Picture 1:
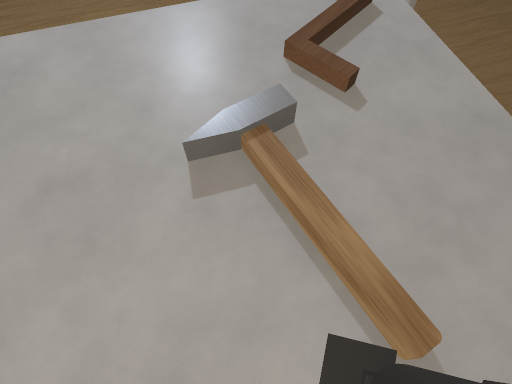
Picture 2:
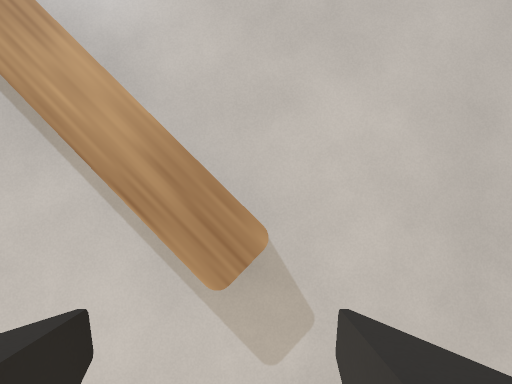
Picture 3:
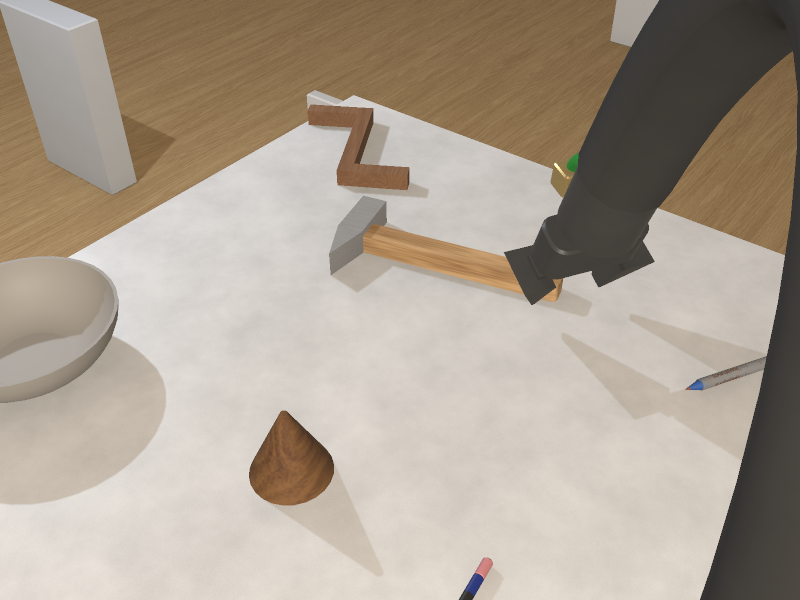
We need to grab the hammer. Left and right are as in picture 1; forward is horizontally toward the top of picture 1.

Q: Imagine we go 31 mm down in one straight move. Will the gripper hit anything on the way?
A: Yes.
